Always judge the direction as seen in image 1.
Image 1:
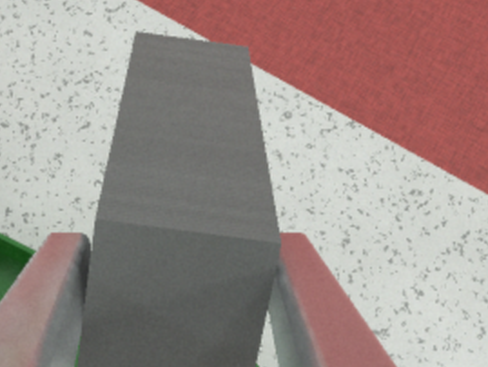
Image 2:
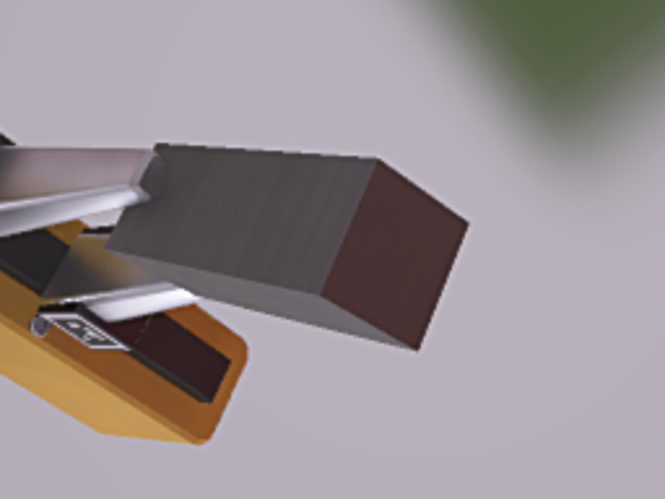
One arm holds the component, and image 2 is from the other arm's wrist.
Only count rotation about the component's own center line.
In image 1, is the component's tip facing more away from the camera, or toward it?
Away
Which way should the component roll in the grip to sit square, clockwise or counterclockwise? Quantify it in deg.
Counterclockwise, 8°
